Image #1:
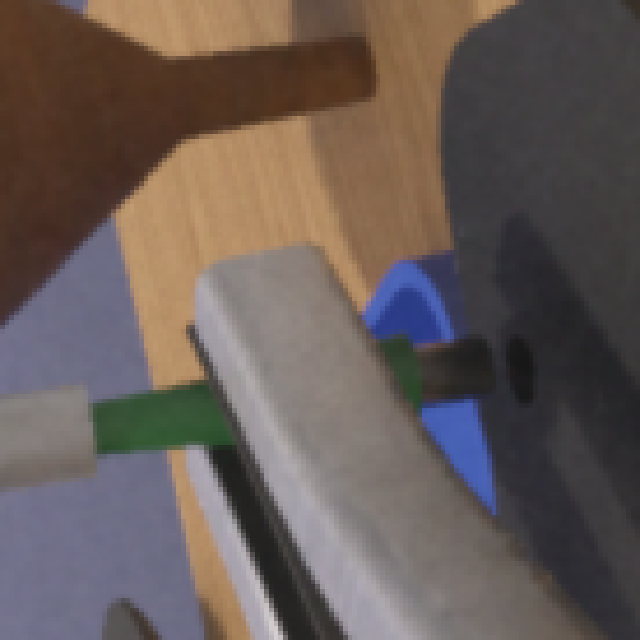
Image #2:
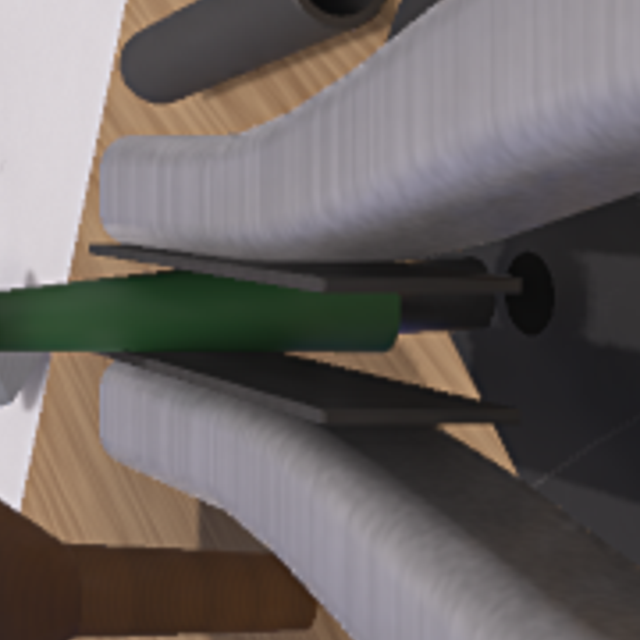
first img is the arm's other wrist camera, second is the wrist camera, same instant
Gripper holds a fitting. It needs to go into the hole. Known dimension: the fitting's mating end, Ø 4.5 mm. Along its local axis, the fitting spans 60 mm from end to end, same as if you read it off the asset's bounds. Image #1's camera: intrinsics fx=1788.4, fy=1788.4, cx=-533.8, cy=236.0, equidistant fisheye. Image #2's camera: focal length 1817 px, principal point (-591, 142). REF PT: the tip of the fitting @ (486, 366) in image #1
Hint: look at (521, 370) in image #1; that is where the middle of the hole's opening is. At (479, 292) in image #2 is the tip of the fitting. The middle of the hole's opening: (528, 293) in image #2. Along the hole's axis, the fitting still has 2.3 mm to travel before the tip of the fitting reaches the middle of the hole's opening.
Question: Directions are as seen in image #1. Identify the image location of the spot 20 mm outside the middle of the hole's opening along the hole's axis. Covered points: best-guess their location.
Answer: (265, 423)
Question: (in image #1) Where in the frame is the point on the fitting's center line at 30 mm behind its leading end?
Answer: (83, 431)
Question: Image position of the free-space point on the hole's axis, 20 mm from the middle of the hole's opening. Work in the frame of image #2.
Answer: (196, 292)
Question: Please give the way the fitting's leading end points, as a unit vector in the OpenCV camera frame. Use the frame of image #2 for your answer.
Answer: [0.99, -0.07, -0.14]
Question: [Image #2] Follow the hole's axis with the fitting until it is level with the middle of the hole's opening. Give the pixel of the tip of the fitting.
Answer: (517, 293)
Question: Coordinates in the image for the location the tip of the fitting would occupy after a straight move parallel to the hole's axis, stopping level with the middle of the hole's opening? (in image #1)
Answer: (514, 360)
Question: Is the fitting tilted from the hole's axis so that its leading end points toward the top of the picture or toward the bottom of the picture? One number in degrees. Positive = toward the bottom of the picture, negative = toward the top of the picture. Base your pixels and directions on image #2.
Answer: -4
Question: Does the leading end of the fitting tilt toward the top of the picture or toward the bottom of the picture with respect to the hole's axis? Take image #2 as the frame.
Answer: Up
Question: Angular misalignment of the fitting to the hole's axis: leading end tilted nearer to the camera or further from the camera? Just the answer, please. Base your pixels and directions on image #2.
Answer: Nearer
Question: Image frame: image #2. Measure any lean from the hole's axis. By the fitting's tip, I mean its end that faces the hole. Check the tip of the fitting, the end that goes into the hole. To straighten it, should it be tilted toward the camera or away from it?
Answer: Away from it
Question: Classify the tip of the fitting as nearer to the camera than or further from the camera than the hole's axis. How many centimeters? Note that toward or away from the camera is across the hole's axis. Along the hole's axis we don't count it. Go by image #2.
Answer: Further, 0.12 cm
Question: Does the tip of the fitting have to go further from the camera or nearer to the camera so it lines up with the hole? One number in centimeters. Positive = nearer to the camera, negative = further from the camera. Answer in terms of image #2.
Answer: 0.12
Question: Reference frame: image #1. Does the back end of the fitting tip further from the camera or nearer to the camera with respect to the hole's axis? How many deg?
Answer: Further, 8°
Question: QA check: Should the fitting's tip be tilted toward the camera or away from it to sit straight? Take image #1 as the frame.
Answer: The tip should be tilted 8° away from the camera.
